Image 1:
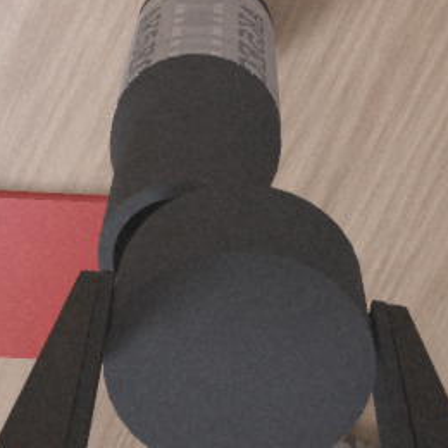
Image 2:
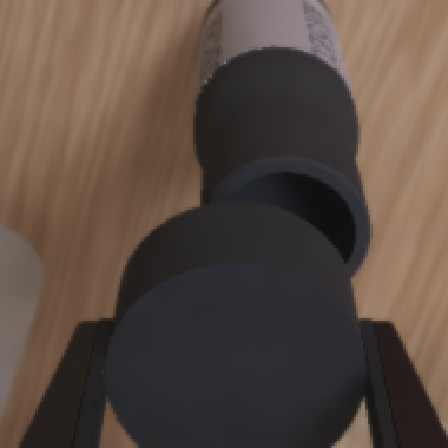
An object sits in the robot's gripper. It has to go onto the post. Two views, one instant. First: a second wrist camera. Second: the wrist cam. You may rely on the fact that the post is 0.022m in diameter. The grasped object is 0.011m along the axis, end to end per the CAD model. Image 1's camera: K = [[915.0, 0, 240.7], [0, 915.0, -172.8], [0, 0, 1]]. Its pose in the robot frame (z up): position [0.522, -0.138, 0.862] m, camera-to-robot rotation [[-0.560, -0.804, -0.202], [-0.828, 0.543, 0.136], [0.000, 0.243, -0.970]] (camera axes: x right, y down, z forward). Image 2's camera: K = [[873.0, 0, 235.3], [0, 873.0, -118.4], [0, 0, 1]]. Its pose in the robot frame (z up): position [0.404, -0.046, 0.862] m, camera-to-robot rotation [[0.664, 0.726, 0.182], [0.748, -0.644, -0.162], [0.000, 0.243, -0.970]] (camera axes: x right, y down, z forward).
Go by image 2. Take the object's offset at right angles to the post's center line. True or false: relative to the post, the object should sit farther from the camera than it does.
False
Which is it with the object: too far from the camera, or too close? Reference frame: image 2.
Too far from the camera, 3.2 mm.
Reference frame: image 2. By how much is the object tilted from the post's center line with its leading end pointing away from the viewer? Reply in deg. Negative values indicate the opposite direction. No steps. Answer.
0
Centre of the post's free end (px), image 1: (185, 260)
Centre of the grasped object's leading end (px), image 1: (239, 288)
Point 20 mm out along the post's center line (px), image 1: (174, 398)
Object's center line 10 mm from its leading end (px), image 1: (239, 359)
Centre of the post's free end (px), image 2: (285, 235)
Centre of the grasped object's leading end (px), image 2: (235, 303)
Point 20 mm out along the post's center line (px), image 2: (295, 357)
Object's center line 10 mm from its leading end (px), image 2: (235, 369)
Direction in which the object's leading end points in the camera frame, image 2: [0.00, -0.24, 0.97]
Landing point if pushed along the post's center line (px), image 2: (235, 259)
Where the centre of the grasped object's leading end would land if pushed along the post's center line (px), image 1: (239, 241)
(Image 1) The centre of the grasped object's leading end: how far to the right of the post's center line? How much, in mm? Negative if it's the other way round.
+6.5
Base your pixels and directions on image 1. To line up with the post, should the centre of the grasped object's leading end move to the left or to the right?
Left
